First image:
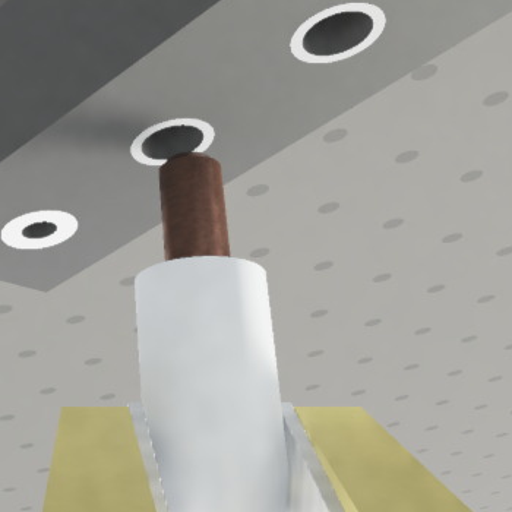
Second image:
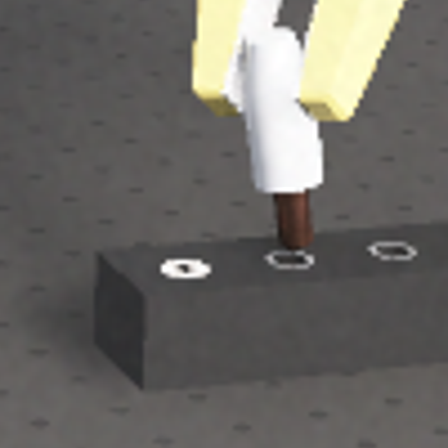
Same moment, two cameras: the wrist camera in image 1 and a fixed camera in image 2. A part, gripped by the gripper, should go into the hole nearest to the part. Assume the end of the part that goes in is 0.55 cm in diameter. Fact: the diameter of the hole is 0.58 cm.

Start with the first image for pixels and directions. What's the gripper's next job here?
Swing the part's back end 9 deg right and 4 deg toward the camera, pivoting on its tip. Move the part 1 mm left. Then slide it straight in.
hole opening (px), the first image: (172, 142)
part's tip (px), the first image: (189, 161)
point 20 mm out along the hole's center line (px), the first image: (228, 350)
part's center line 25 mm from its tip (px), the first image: (214, 449)
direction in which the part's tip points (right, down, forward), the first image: [0.00, -0.89, 0.46]
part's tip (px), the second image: (297, 246)
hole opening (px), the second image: (290, 259)
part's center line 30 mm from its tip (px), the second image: (274, 64)
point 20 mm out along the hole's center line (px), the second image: (297, 138)
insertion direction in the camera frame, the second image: [-0.05, 0.91, 0.41]
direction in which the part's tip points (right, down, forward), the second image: [0.12, 0.89, 0.44]
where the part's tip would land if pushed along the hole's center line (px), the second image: (296, 260)
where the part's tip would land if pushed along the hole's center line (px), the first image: (182, 138)
